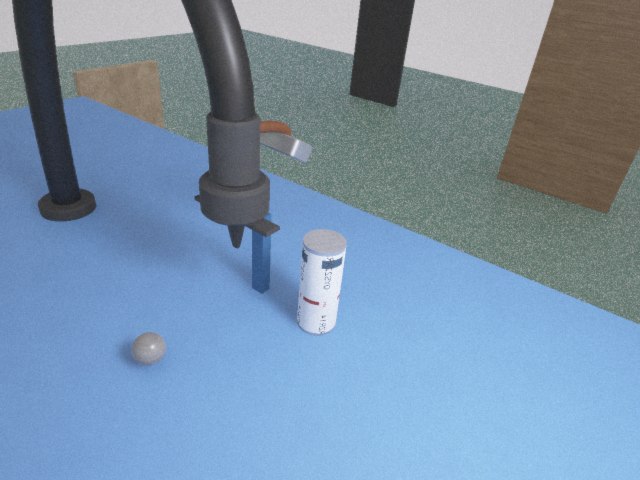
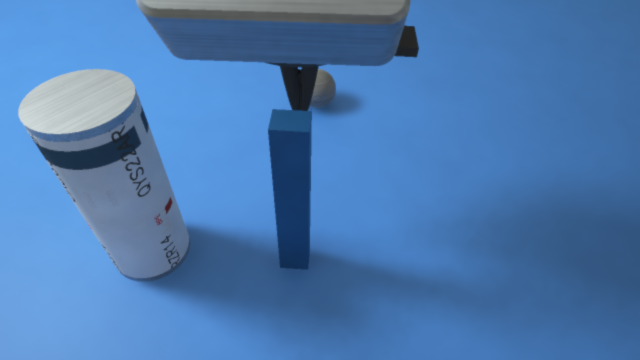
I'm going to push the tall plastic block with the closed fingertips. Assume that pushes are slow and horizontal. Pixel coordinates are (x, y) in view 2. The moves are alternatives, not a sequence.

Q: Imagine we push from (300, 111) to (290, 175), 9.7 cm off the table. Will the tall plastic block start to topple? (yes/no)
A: yes

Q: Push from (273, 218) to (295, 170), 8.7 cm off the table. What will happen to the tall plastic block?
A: It starts to tip over.
